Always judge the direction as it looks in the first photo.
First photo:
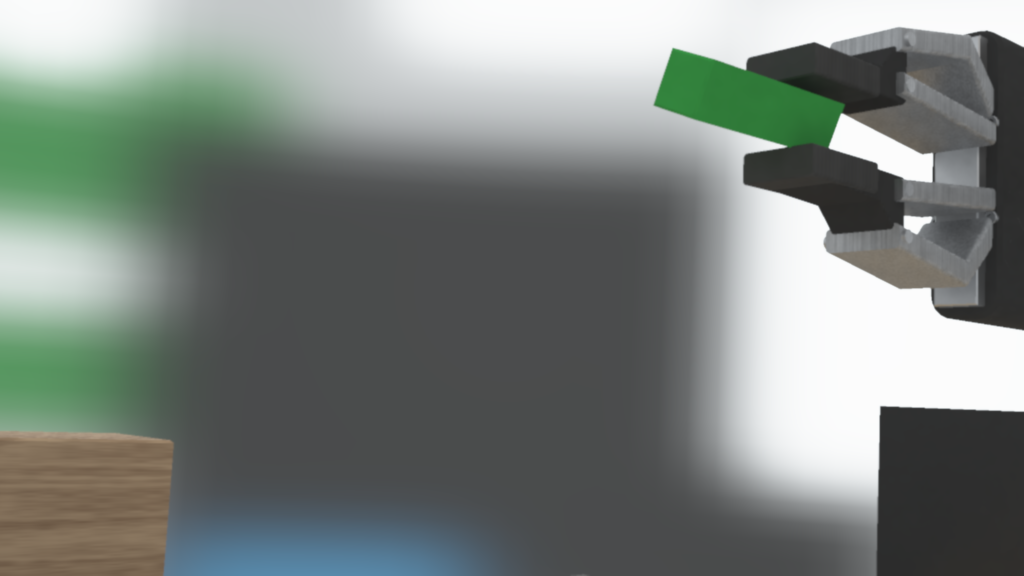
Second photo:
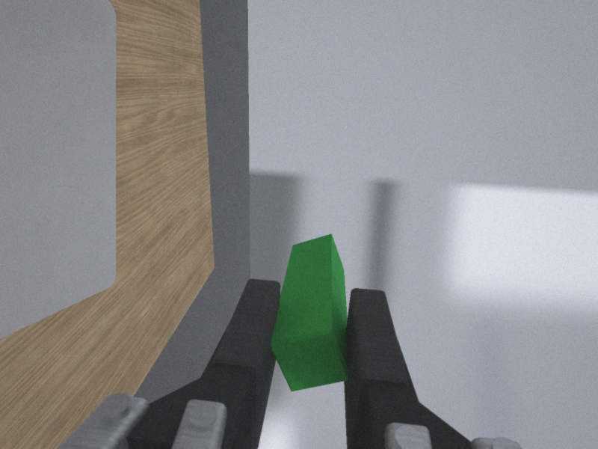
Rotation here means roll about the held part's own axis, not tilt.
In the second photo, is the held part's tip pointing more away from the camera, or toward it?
away

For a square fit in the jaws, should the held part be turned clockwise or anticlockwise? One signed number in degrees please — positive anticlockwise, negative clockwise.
23

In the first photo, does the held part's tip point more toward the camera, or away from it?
toward

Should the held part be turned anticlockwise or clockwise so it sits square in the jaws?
anticlockwise
